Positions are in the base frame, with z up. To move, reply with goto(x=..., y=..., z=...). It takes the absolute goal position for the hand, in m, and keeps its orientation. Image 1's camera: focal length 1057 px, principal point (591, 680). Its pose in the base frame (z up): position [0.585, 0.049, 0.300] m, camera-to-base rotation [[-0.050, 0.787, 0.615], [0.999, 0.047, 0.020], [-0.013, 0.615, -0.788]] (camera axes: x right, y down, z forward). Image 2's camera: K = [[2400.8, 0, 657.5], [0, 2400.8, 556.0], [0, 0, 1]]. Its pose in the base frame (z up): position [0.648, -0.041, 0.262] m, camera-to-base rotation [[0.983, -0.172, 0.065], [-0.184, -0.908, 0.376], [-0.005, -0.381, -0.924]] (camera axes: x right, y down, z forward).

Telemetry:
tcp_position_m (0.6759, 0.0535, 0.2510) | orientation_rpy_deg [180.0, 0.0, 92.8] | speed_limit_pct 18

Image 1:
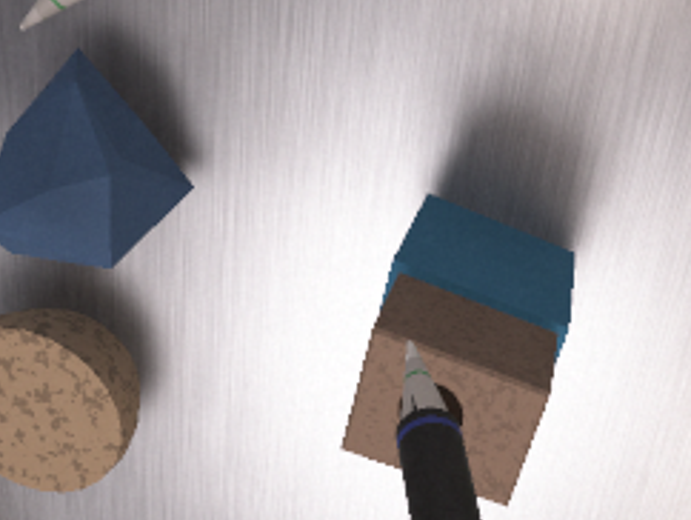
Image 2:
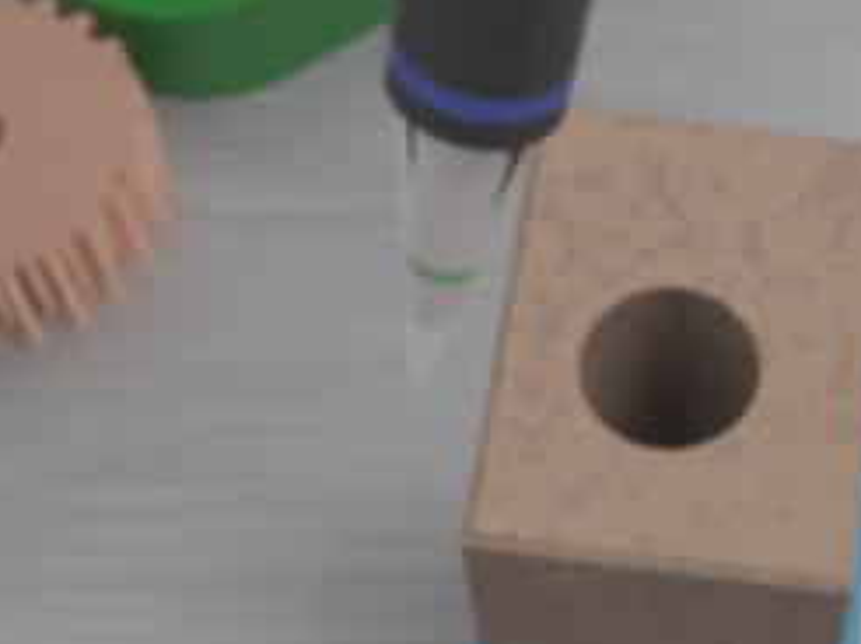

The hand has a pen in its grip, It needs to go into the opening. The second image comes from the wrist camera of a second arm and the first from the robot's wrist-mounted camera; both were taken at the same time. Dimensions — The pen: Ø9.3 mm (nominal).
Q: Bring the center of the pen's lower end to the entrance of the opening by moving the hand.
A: goto(x=0.6906, y=0.0550, z=0.2437)
